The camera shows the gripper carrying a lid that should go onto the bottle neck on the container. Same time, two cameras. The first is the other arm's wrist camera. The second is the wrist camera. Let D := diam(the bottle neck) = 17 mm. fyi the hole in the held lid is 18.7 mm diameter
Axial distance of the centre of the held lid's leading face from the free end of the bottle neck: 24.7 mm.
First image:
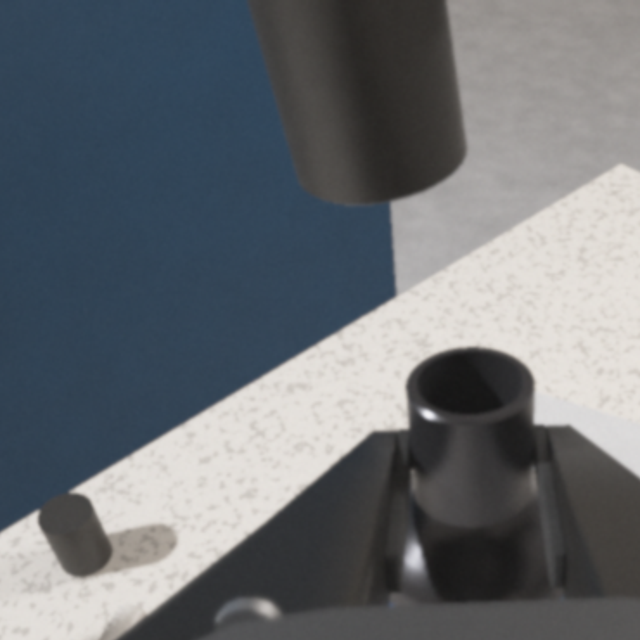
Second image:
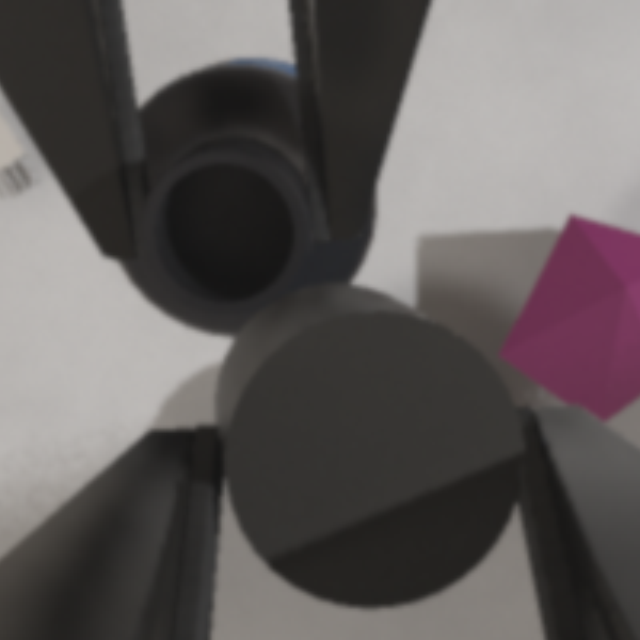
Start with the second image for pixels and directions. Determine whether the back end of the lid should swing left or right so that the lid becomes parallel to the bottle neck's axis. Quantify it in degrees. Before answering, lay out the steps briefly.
Leading end at [336, 405]
20 mm back along its center line: [361, 440]
If it were straight, that would be at [336, 463]
The difference has a component of 25.8 px right
At about 13.24 px/mm, that's 25.8 / 13.24 = 1.9 mm
Its back end leans asin(1.9 / 20) = 5° that way, so its leading end points left
Final answer: 5 deg left
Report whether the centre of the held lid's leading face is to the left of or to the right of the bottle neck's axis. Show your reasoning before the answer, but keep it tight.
Leading end at [336, 405], bottle neck at [224, 233]
Gap along the axis ≈ 24.7 mm
Pushed straight on, it lands at [337, 351]
Its miss has a component of 111.2 px right
Scale that way ≈ 10.0 px/mm
Offset = 111.2 / 10.0 = 11.1 mm
Final answer: Right
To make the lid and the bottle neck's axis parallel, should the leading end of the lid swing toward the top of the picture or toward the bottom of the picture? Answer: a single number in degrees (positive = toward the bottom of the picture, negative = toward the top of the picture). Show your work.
Leading end at [336, 405]
20 mm back along its center line: [361, 440]
If it were straight, that would be at [336, 463]
The difference has a component of 21.5 px toward the top of the picture
At about 12.83 px/mm, that's 21.5 / 12.83 = 1.7 mm
Its back end leans asin(1.7 / 20) = 5° that way, so its leading end points toward the bottom of the picture
Final answer: -5
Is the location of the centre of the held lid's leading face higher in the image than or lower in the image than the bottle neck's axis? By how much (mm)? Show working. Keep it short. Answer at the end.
Leading end at [336, 405], bottle neck at [224, 233]
Gap along the axis ≈ 24.7 mm
Pushed straight on, it lands at [337, 351]
Its miss has a component of 118.4 px toward the bottom of the picture
Scale that way ≈ 9.88 px/mm
Offset = 118.4 / 9.88 = 12.0 mm
Final answer: 12.0 mm lower
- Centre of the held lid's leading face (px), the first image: [382, 160]
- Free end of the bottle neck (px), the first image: [470, 381]
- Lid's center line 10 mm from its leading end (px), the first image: [366, 82]
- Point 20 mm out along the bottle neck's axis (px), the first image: [466, 243]
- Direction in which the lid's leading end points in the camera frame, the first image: [0.11, 0.72, 0.68]
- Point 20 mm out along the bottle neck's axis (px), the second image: [209, 261]
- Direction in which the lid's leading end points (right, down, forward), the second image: [-0.13, -0.13, 0.98]
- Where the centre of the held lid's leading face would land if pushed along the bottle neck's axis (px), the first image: [397, 328]
